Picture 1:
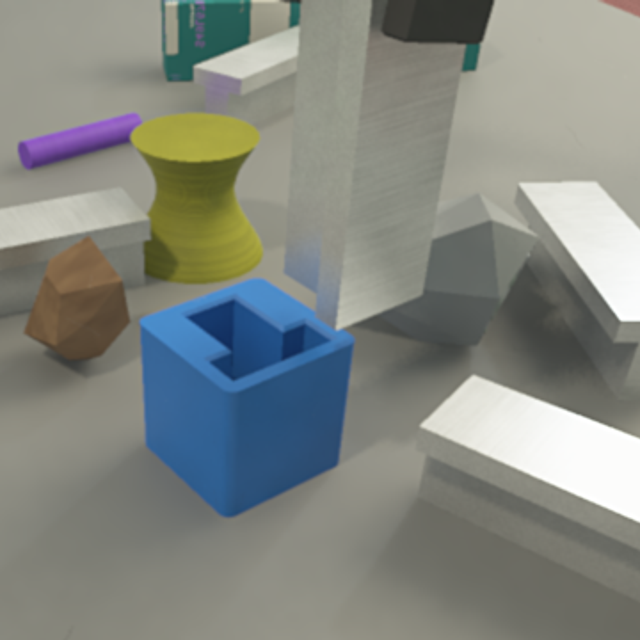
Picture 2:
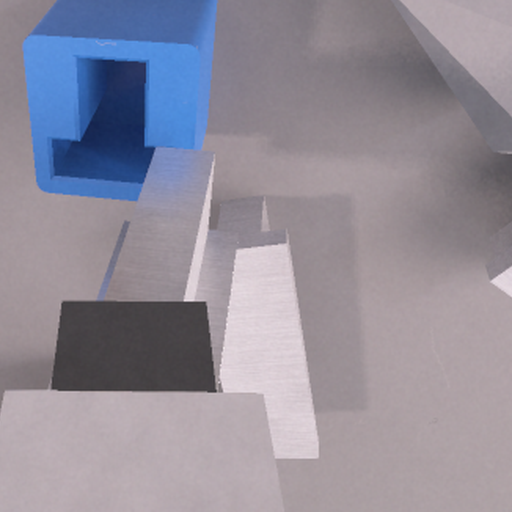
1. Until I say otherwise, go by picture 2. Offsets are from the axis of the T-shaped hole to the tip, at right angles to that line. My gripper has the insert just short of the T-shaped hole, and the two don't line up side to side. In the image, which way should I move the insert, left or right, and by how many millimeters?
Left, 19 mm
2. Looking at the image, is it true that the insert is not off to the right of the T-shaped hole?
No
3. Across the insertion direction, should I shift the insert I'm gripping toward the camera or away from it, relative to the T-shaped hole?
I should shift it toward the camera.
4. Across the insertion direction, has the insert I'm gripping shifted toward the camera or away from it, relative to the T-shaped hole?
It has shifted away from the camera.
